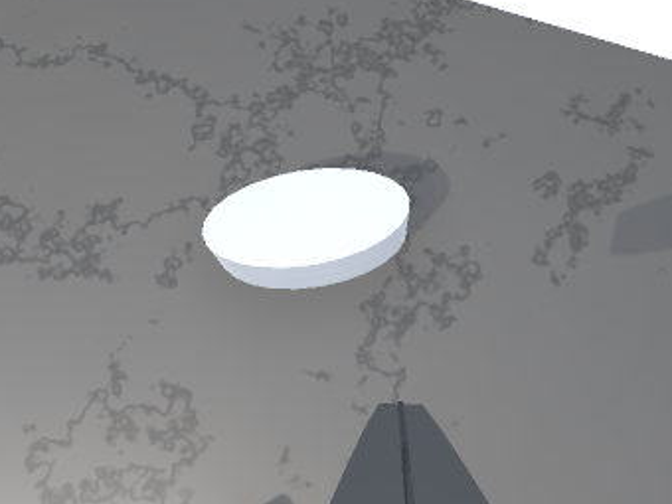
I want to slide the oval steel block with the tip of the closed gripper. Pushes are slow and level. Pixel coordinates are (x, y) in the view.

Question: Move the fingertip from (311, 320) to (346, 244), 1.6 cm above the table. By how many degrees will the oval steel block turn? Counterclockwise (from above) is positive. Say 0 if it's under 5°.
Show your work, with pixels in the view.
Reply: In the view, it goes mostly up.
The center of mass is at (310, 230).
The push's line passes right of the center of mass.
Pushing up, right of the center of mass, turns it counterclockwise.
Answer: 26
